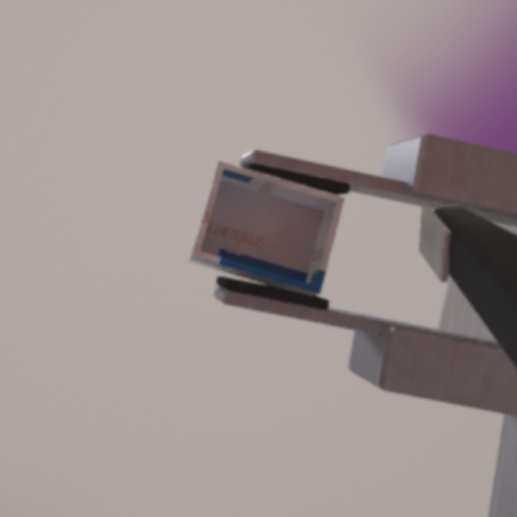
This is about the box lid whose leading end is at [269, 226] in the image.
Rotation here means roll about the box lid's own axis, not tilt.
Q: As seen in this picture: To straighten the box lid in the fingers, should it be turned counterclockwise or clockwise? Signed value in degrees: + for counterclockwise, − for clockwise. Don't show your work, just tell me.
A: 5
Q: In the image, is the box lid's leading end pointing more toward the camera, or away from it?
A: Toward
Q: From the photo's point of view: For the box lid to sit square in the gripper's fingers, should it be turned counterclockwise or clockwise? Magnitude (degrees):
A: Counterclockwise, 5°
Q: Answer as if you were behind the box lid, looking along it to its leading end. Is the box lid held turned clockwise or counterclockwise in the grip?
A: Counterclockwise
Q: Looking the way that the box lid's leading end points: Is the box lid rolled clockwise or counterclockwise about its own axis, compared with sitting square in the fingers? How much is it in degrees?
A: Counterclockwise, 5°
